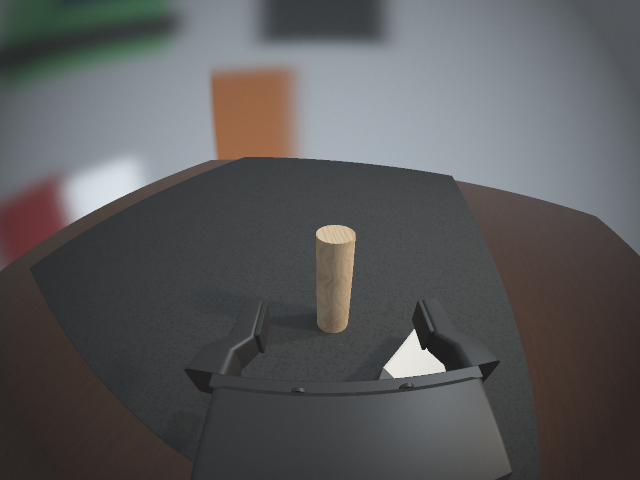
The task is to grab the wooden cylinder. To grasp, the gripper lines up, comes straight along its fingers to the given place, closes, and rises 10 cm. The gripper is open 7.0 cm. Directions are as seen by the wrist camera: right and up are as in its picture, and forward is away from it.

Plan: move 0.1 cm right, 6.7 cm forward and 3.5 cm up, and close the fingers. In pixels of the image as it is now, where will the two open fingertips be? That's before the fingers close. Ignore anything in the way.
[287, 237] and [383, 238]

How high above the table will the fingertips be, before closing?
9.1 cm

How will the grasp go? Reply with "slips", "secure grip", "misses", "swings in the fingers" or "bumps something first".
secure grip
